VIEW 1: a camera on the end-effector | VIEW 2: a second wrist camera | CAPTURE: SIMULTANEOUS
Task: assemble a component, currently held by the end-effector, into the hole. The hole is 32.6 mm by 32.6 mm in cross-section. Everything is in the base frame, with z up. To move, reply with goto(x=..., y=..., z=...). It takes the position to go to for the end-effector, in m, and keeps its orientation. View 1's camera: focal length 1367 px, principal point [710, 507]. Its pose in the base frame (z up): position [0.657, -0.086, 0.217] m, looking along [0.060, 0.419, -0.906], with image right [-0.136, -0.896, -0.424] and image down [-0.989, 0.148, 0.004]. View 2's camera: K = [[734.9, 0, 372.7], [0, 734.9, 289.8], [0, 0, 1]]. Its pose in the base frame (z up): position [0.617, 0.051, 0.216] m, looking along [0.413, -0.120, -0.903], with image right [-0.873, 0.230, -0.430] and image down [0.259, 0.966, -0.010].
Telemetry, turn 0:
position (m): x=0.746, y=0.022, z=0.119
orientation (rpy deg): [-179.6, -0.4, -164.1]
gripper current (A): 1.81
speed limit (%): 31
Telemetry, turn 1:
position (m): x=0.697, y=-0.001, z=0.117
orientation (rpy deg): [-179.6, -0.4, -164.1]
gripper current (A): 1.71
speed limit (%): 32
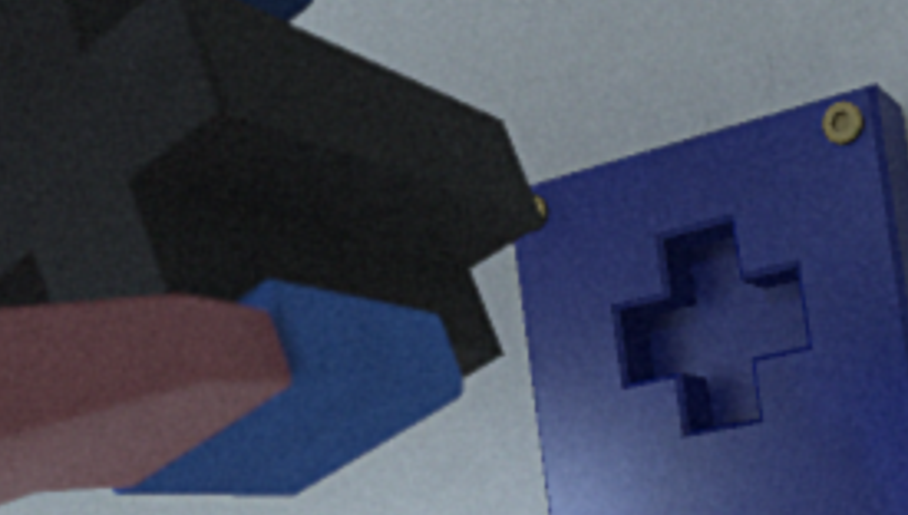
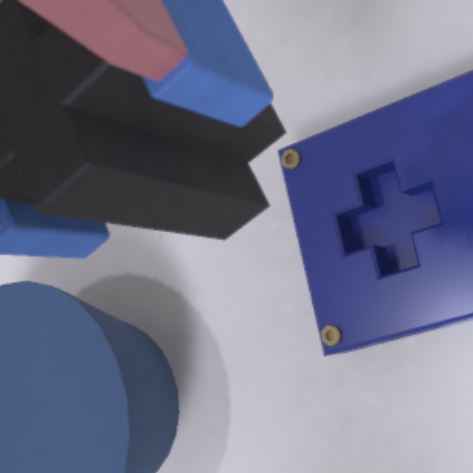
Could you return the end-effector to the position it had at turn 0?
goto(x=0.746, y=0.022, z=0.119)
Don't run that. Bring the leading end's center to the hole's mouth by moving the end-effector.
goto(x=0.699, y=0.003, z=0.034)
